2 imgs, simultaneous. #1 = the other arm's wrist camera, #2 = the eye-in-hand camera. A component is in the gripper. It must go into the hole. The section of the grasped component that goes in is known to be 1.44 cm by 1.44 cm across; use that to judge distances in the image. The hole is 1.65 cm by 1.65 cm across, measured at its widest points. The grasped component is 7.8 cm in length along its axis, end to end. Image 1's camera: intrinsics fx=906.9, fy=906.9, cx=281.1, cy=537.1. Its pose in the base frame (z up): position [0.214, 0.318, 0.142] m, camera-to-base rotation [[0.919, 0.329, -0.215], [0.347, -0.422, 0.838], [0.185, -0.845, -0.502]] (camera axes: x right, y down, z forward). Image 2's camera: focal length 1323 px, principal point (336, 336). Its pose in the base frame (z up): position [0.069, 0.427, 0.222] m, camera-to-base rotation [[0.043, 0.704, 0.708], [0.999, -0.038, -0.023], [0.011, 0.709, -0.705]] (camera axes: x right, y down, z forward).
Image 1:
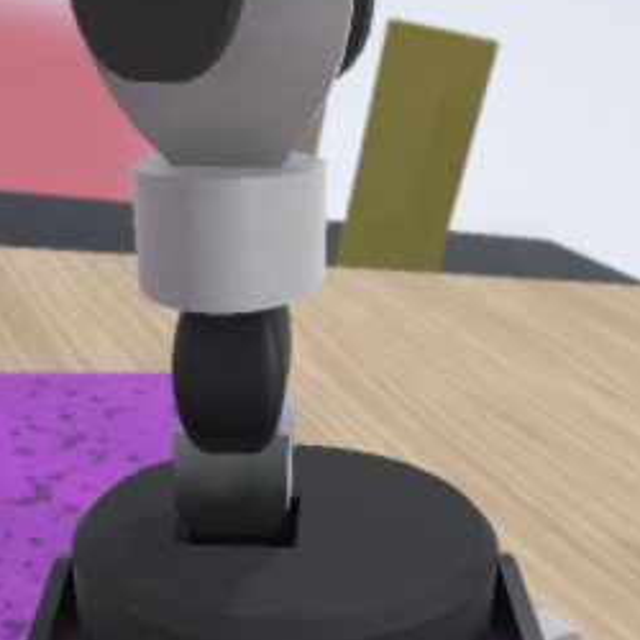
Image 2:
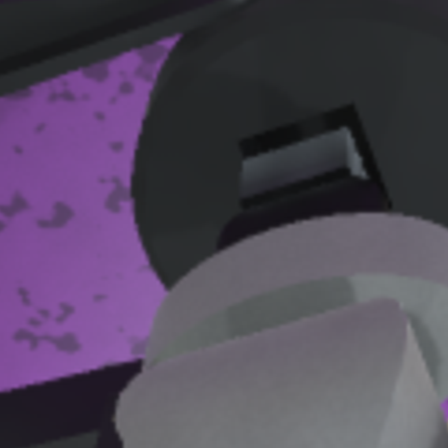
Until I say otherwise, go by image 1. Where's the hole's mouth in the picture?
(238, 518)

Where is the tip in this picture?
(238, 518)

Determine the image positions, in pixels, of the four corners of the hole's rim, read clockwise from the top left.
(188, 492), (300, 495), (295, 548), (169, 543)

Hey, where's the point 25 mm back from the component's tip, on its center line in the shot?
(234, 338)

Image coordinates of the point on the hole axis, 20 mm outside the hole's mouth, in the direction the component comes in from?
(236, 377)

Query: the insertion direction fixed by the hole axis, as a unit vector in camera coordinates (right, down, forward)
[-0.01, 0.89, 0.45]

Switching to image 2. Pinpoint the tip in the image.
(314, 175)

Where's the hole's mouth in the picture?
(316, 174)

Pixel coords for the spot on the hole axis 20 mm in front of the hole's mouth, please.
(314, 249)

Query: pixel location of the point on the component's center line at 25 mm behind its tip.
(311, 272)

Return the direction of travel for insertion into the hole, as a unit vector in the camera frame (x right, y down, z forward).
[0.00, -0.56, 0.83]

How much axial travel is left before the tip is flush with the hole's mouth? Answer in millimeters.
0 mm

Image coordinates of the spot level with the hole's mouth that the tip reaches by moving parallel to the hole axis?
(314, 174)

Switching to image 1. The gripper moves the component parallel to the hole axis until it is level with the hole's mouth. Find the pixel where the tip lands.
(238, 519)

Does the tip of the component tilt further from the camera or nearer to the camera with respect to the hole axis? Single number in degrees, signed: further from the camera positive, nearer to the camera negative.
0.1
